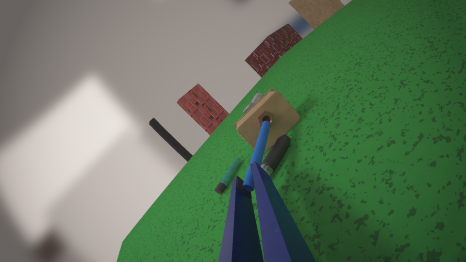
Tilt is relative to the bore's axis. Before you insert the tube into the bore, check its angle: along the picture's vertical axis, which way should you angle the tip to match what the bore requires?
Down

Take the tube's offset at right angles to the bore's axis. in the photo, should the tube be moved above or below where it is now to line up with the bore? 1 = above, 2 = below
1

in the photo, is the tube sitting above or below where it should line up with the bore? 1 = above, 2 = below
2

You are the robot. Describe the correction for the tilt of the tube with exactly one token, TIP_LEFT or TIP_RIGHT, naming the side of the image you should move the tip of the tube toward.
TIP_LEFT

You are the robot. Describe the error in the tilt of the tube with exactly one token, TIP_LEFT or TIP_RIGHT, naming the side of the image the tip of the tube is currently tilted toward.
TIP_RIGHT

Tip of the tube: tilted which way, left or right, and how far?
16.8° to the right
